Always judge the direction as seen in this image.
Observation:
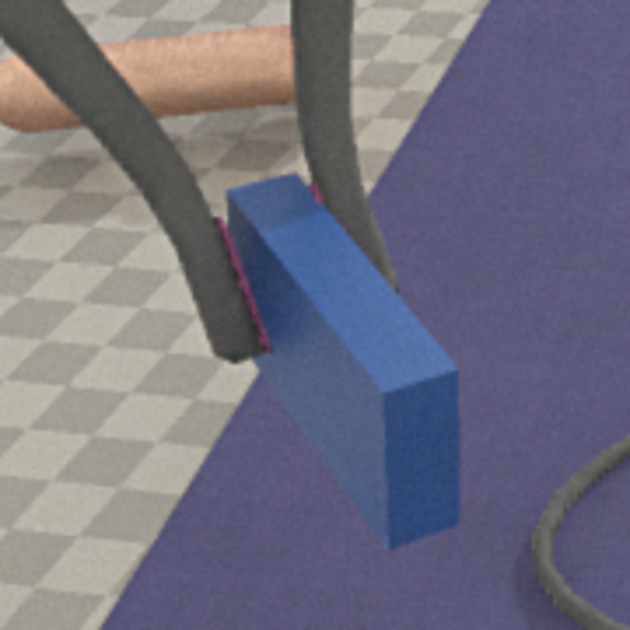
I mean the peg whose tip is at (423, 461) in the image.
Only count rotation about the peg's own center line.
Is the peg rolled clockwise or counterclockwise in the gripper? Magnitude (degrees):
10 degrees clockwise
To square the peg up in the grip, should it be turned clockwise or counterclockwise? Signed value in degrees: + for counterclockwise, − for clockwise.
10
